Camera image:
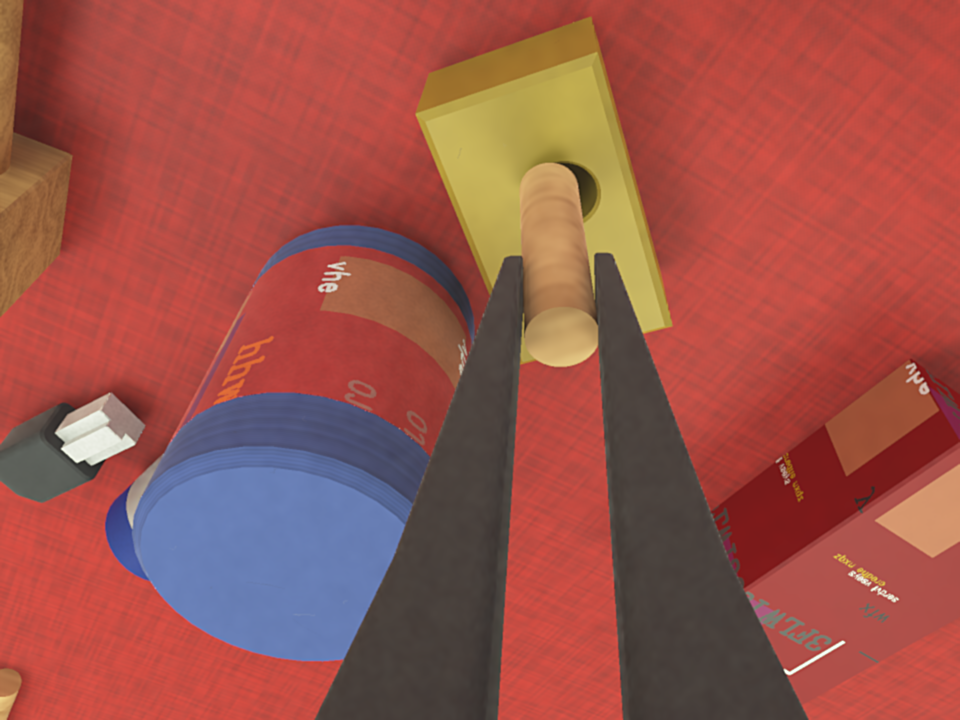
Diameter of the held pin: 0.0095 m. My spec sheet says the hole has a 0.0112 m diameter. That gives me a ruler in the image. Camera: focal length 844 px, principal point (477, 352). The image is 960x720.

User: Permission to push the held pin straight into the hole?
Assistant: Not yet. Swing the held pin's back end 2° nearer to the camera, pivoting on its tip. Move the held pin 2.4 mm to the right and 2.5 mm further from the camera. Then slide it straight in.
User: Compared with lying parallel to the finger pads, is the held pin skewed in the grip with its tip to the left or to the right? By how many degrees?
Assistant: 3° left
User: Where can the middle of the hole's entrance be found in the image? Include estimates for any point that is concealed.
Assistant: (563, 195)
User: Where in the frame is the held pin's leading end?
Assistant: (548, 189)
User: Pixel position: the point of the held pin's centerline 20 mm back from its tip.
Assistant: (554, 254)
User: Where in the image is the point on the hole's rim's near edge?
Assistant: (562, 164)
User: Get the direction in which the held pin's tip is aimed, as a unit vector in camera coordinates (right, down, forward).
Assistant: [0.02, -0.62, 0.79]
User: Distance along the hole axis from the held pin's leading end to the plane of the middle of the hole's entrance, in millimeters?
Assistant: 2.6 mm
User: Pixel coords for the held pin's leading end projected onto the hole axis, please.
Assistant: (564, 202)
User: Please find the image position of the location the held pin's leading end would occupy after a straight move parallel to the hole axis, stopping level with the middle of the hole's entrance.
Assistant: (548, 183)
